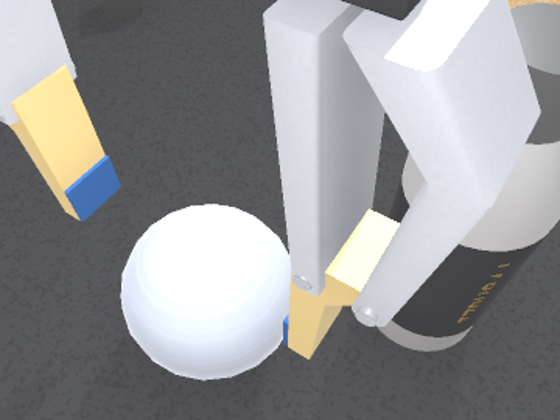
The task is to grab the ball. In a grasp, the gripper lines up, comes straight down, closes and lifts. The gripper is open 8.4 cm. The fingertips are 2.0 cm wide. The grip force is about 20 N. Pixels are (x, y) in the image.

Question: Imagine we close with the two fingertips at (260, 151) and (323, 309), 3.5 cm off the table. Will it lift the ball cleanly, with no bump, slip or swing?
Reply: No.
